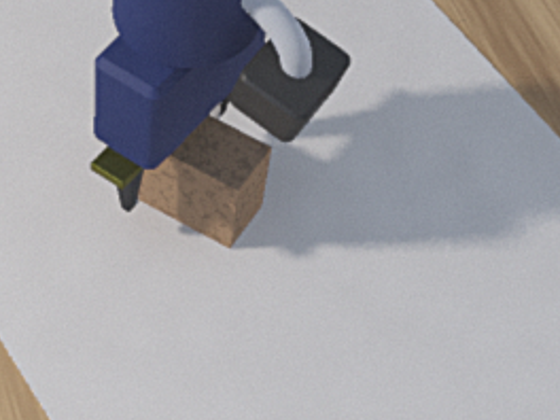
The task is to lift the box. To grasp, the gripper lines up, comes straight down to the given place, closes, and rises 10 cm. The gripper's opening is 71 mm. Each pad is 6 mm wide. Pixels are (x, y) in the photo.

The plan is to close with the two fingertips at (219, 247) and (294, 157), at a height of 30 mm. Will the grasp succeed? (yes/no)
no
